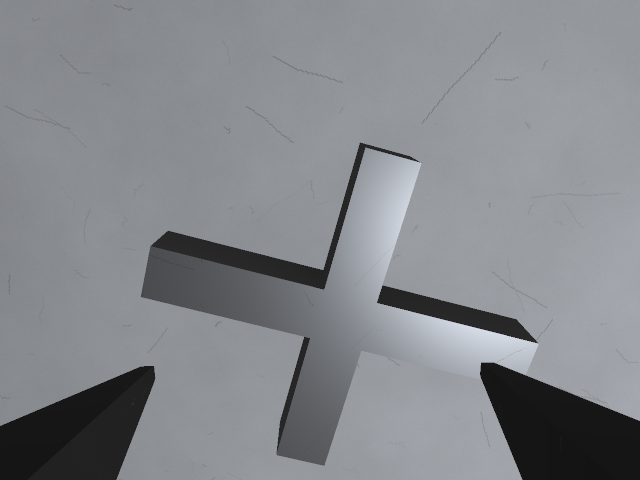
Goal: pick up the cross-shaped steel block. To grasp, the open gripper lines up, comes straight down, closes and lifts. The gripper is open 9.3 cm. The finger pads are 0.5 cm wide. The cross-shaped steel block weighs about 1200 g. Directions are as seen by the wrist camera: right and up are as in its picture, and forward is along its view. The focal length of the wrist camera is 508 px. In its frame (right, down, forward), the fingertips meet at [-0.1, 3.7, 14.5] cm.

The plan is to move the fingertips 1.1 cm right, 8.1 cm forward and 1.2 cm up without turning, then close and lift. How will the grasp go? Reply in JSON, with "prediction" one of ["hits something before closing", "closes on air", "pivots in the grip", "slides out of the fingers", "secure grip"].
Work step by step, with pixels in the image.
Open fingertips: [238, 296] and [447, 294]
Their height above the table: 0.6 cm
Way in: a finger hits the cross-shaped steel block at [227, 317].
Answer: {"prediction": "hits something before closing"}
